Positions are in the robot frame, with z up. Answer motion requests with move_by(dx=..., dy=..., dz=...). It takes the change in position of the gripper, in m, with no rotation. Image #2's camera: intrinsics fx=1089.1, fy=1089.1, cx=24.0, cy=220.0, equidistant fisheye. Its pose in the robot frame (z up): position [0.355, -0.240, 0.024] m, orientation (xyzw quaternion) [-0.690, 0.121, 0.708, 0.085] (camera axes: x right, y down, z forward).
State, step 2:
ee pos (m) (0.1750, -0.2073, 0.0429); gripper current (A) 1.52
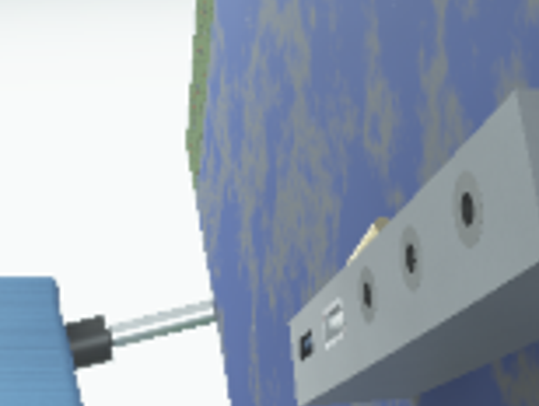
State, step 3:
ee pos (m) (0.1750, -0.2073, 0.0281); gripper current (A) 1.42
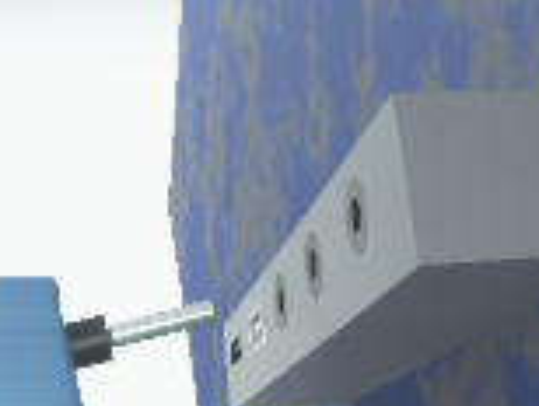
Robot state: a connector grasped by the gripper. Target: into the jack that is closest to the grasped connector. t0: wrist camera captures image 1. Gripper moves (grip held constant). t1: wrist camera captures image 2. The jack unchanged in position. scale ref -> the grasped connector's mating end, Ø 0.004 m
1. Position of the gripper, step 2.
(0.1750, -0.2073, 0.0429)
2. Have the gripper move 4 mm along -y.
move_by(dx=0.0000, dy=-0.0040, dz=0.0000)
